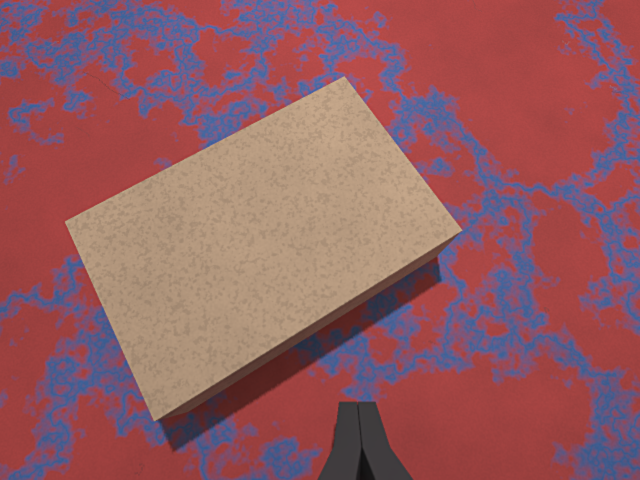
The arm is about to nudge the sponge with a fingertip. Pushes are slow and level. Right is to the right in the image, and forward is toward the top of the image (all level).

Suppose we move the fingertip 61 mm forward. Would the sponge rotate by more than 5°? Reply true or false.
true

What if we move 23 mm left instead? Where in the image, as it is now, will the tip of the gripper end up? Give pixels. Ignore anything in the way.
(280, 419)

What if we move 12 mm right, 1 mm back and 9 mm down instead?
(393, 419)

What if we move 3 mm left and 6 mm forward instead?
(345, 397)
